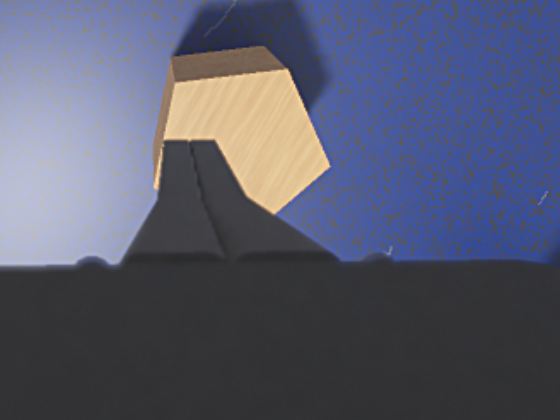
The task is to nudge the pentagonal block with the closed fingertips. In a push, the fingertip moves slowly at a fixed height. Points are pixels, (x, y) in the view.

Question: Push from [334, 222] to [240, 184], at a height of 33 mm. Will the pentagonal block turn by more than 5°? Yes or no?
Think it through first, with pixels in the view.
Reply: In the view, it goes mostly left.
The center of mass is at [230, 129]. Projected to the push's height, it's at [235, 140].
The push's line passes below the center of mass.
Pushing left, below the center of mass, turns it clockwise.
Answer: Yes
